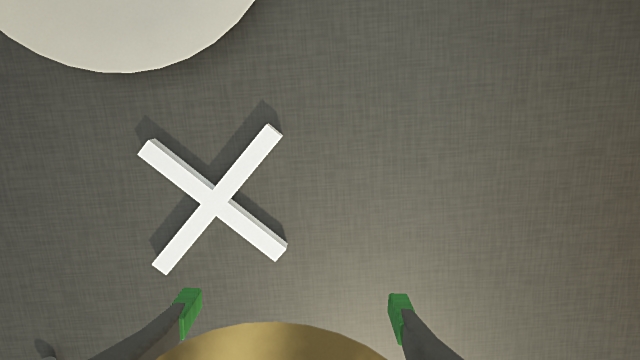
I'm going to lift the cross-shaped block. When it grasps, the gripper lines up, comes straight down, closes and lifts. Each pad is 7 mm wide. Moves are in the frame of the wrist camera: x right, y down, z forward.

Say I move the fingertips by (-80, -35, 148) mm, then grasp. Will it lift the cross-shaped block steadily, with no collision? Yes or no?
Yes

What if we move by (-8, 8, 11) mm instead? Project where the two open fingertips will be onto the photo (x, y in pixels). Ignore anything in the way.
(192, 307) and (366, 312)

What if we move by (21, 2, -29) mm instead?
(234, 329) and (458, 334)

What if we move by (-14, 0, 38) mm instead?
(199, 275) and (350, 280)

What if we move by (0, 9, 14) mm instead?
(211, 308) and (382, 312)

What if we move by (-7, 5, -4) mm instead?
(182, 312) and (372, 317)

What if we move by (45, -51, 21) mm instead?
(302, 184) and (466, 189)
